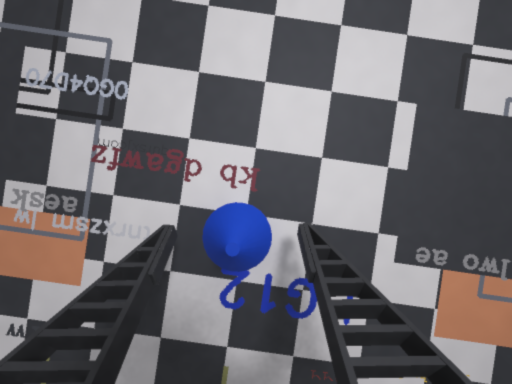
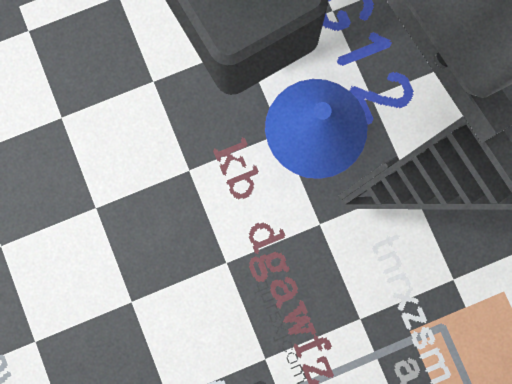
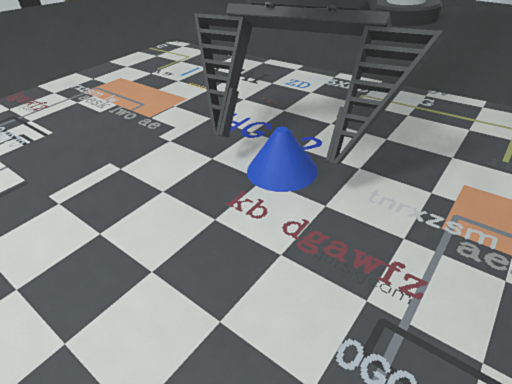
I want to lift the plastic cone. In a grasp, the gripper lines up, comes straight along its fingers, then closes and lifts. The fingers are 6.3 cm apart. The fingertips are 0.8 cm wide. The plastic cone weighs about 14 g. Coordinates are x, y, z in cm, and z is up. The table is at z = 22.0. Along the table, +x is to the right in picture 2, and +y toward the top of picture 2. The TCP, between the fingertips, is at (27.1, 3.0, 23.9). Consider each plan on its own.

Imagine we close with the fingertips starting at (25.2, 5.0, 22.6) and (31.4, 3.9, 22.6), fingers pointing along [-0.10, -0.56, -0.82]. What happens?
It slips out of the fingers as they lift.

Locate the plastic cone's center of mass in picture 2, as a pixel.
(318, 123)

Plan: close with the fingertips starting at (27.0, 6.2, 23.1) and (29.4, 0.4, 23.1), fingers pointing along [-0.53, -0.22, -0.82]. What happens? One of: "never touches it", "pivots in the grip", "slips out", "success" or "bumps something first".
slips out

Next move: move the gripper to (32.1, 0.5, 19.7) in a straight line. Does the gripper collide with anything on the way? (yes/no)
yes
